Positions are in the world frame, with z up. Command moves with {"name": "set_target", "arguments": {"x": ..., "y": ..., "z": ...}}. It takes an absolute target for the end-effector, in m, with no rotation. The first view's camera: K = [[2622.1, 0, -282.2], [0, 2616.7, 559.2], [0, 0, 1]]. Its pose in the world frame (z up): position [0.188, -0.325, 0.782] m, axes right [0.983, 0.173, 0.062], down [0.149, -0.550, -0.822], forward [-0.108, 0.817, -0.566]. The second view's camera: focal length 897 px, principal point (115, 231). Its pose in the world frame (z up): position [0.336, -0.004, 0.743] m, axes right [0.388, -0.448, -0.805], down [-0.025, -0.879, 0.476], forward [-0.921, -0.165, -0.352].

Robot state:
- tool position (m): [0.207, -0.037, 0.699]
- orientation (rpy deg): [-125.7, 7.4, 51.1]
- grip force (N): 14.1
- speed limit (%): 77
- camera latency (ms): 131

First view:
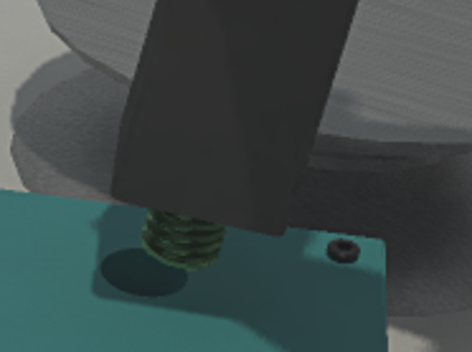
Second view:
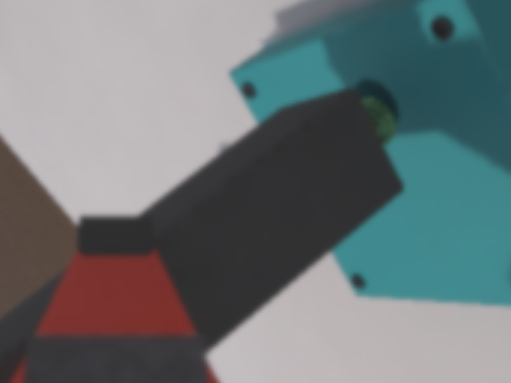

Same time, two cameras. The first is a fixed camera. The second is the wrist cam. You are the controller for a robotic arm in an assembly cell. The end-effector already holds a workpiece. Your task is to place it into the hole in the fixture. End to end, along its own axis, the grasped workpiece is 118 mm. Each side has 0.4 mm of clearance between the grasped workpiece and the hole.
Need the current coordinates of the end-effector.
[0.207, -0.037, 0.699]

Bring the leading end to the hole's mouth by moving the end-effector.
{"name": "set_target", "arguments": {"x": 0.203, "y": -0.035, "z": 0.694}}
